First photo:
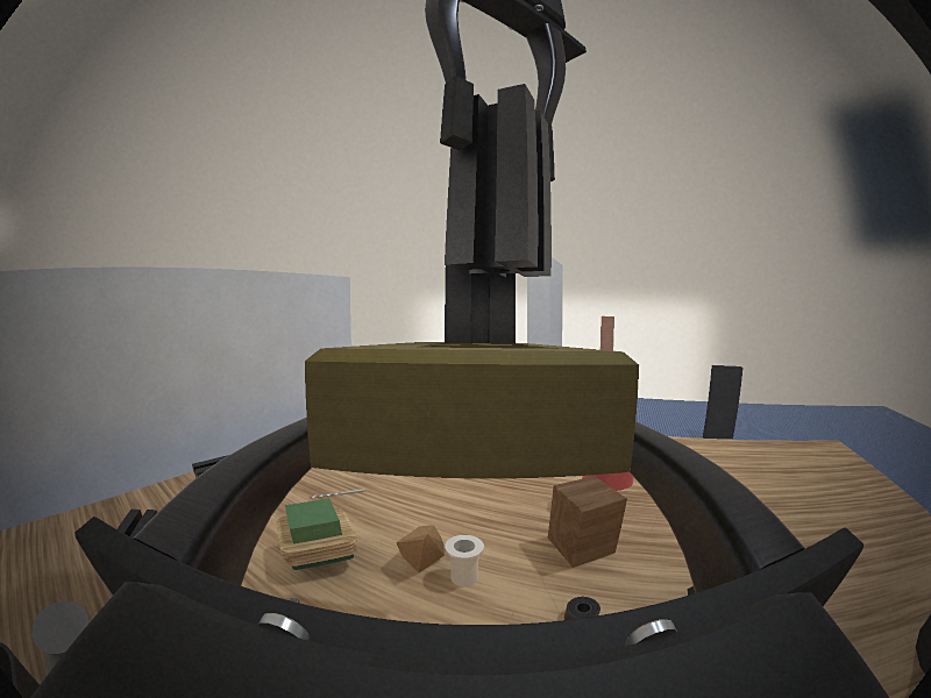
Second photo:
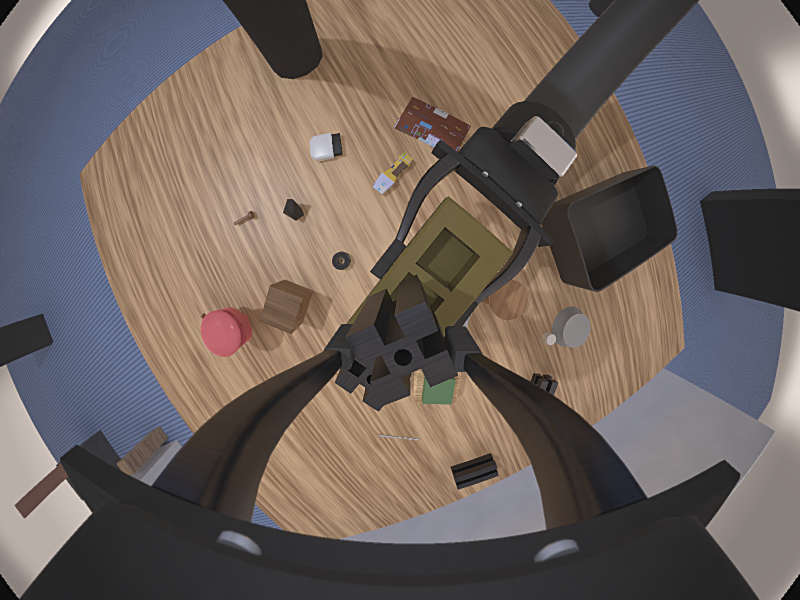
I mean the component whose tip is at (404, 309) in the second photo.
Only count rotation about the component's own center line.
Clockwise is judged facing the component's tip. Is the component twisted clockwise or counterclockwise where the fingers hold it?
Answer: Clockwise
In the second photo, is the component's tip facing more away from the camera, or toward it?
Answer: Away
